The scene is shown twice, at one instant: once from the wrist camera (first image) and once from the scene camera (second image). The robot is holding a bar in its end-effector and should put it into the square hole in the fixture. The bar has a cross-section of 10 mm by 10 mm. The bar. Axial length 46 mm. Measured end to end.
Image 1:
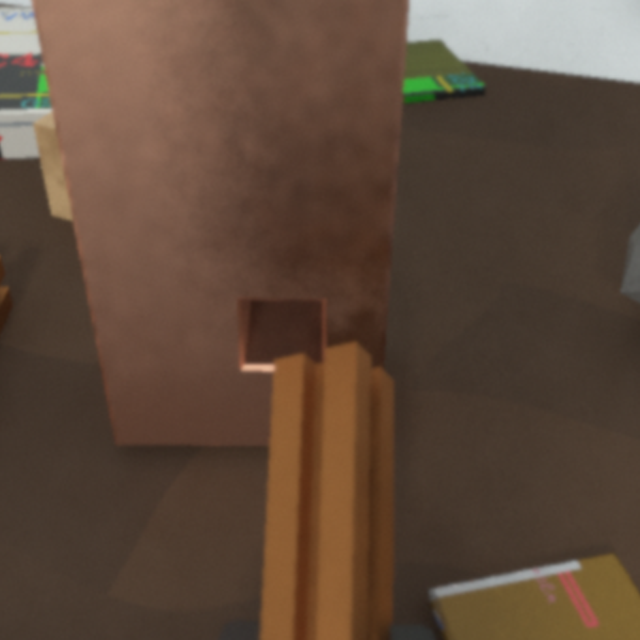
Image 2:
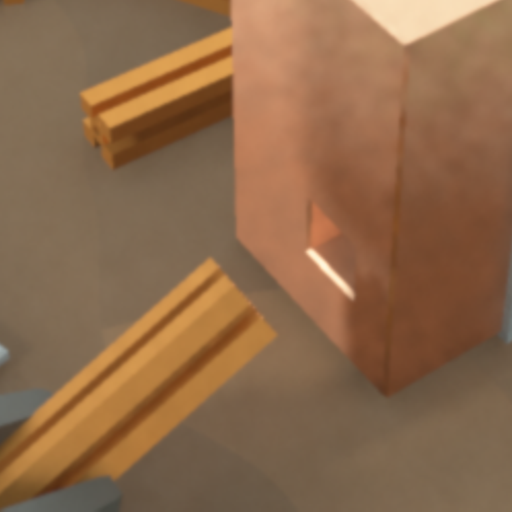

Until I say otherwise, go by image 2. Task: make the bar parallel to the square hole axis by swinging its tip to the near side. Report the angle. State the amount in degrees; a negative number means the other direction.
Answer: -22
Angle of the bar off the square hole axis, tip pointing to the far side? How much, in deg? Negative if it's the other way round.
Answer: -22
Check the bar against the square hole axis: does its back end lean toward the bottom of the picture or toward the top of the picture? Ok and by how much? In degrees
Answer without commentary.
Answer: down, 13 degrees
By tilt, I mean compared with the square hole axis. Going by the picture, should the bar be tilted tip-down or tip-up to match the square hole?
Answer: tip-down
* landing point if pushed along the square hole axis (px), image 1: (334, 274)
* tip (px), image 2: (243, 295)
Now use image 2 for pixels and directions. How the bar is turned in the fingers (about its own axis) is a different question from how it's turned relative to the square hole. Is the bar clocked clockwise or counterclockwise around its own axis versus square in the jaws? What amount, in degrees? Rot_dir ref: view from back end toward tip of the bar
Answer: counterclockwise, 27 degrees
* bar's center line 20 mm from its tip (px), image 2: (130, 395)
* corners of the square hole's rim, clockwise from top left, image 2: (309, 201), (353, 246), (351, 295), (308, 250)
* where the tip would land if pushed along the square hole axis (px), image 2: (360, 232)
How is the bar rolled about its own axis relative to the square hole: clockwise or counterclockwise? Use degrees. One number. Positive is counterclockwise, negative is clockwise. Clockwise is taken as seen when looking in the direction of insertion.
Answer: 27
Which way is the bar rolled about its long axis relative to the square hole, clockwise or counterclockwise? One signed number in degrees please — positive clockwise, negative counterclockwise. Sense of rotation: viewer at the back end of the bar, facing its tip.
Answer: -27
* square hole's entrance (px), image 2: (330, 248)
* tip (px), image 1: (335, 370)
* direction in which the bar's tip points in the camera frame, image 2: [0.75, -0.66, 0.07]
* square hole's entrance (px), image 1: (282, 335)
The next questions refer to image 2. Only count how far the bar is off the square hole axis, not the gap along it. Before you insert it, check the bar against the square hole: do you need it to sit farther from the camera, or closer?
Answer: Farther
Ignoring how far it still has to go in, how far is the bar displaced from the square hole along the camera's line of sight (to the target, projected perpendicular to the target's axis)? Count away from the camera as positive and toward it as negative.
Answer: -11.6 mm
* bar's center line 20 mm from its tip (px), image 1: (330, 541)
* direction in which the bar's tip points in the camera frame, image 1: [0.02, -0.95, 0.33]
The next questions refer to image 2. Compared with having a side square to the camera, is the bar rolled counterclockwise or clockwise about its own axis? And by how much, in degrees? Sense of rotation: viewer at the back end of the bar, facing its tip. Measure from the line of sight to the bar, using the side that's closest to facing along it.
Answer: clockwise, 30 degrees
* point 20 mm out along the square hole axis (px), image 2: (215, 310)
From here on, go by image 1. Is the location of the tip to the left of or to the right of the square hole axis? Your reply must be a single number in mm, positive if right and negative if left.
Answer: 6.5
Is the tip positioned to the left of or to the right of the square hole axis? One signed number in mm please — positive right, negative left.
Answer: 6.5
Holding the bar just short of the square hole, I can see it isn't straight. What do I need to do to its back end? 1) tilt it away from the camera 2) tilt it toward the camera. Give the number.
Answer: 2
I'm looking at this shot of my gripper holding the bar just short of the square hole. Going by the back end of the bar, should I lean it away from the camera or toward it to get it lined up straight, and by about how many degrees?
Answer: Toward the camera, 25°
